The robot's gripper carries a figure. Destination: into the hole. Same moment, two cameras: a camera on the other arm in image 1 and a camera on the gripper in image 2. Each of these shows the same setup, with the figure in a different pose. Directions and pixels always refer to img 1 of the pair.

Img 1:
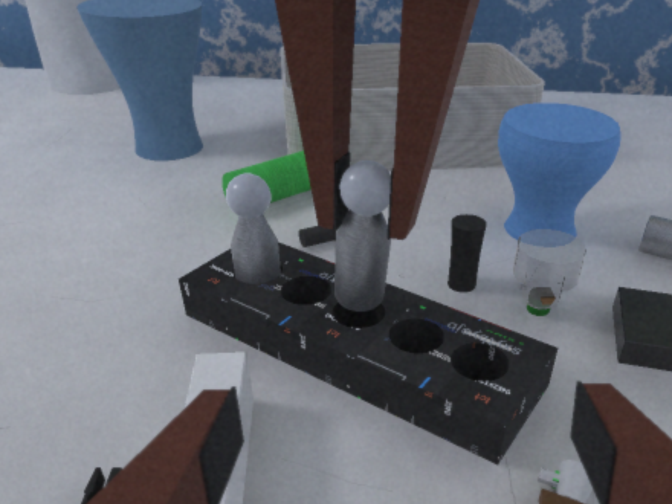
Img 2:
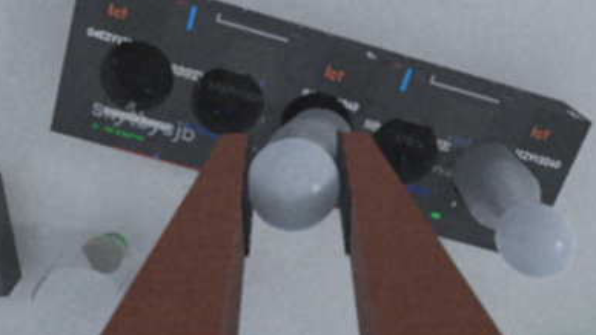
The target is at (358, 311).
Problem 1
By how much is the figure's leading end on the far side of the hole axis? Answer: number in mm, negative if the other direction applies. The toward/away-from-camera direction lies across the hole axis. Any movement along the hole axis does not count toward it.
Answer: 2.2

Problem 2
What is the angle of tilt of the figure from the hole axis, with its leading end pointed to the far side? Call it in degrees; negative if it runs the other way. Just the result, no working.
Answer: 16

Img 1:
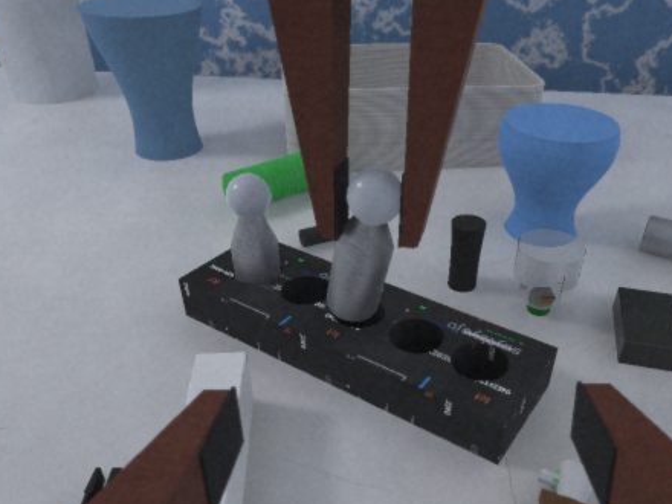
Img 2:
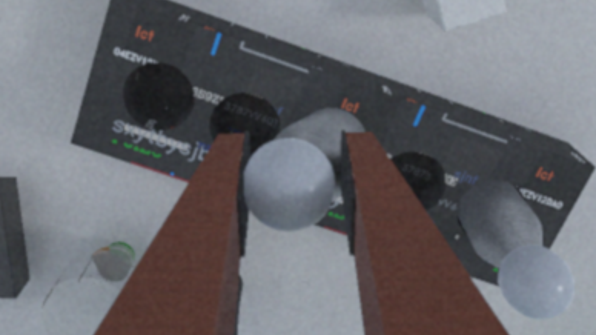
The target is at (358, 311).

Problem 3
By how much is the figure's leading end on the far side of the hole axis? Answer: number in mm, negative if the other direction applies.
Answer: -9.8

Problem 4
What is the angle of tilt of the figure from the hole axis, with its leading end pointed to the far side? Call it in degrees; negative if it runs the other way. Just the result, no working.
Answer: 17

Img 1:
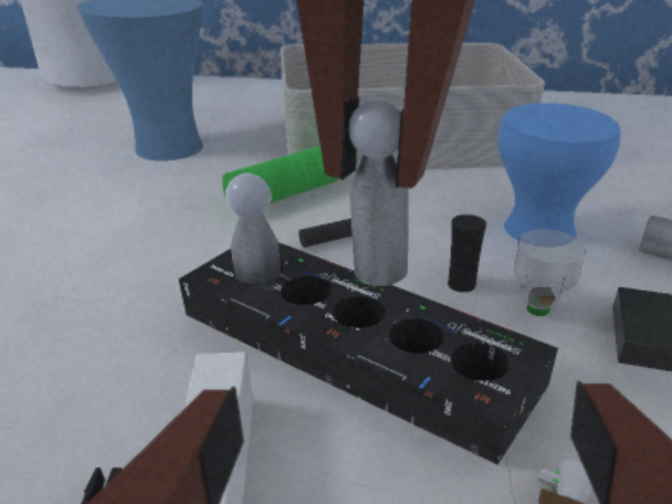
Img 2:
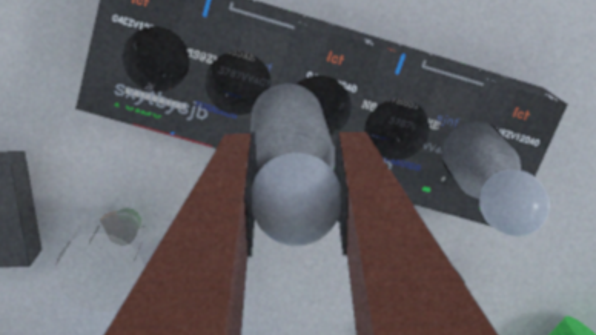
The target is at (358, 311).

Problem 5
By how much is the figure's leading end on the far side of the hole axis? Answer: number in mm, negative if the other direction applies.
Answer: -9.0

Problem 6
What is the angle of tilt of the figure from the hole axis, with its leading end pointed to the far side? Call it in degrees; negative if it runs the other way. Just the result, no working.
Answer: 2

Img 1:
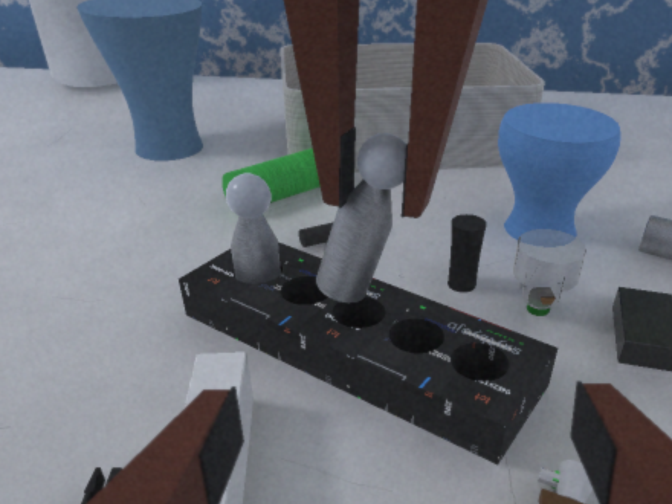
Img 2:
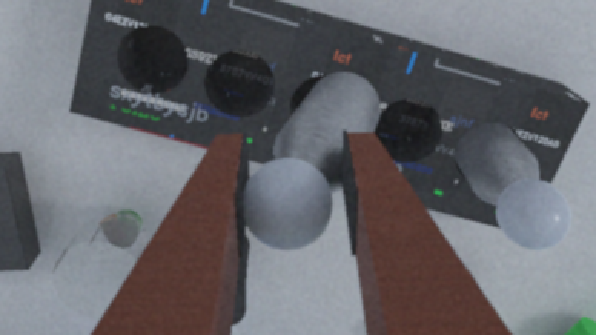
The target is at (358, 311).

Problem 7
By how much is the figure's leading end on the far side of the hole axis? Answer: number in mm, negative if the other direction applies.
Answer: -5.7

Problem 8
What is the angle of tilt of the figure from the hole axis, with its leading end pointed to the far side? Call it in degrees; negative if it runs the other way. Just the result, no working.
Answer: 5

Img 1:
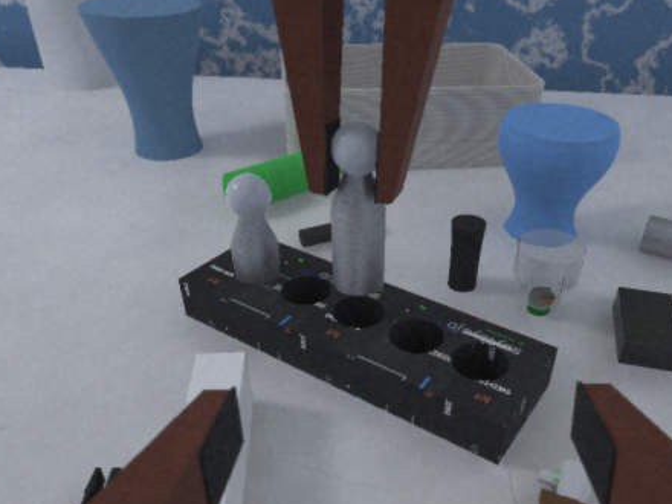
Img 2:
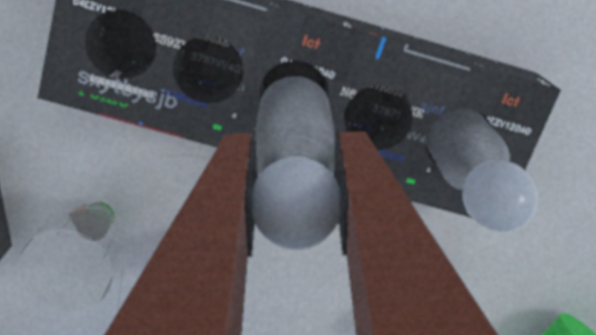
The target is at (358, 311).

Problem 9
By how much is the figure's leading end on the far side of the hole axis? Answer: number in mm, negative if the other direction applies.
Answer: 0.0

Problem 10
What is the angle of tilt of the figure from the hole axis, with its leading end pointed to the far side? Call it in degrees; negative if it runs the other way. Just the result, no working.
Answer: 0
